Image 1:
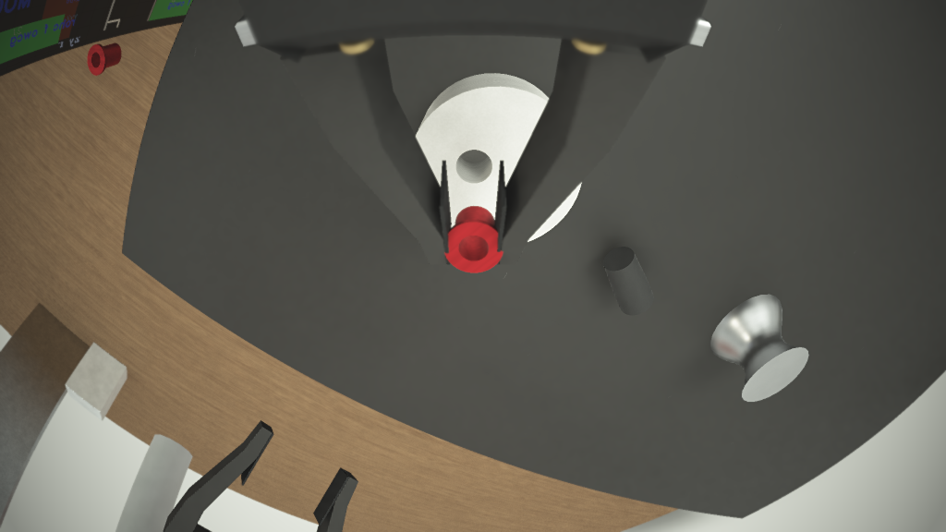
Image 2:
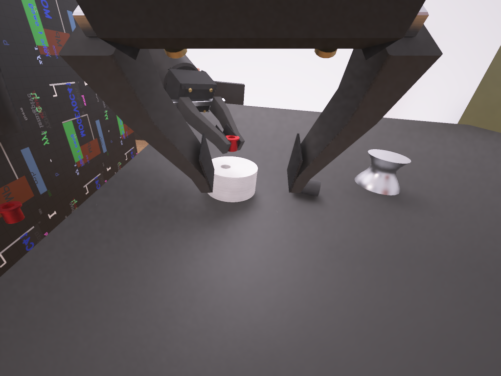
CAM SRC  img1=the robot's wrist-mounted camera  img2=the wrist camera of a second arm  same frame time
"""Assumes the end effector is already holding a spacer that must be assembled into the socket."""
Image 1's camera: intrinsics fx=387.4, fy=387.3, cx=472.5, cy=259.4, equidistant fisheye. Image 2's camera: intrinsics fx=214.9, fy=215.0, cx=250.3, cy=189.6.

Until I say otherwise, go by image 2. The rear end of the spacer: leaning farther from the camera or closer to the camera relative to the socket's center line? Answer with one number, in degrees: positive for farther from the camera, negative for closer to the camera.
0

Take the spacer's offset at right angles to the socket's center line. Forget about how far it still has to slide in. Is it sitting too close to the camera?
Yes

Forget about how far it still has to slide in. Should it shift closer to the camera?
No

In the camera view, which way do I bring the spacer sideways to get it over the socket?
To the left

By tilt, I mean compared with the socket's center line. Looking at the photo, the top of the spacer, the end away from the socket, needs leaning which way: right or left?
right

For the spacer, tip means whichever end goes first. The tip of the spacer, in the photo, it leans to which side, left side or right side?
right
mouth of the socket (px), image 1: [474, 166]
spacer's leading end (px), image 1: [474, 223]
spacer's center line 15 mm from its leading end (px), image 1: [473, 244]
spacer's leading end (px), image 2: [231, 150]
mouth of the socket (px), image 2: [225, 166]
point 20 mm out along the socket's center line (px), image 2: [226, 153]
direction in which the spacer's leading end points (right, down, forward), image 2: [-0.04, 0.87, 0.49]
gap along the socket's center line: 28.4 mm
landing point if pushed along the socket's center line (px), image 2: [230, 169]
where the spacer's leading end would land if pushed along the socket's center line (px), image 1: [474, 190]

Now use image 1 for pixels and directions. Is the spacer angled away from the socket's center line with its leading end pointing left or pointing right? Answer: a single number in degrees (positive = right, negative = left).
2

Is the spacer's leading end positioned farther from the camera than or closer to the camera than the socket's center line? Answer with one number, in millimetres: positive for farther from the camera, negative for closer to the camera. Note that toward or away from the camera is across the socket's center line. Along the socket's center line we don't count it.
11.2
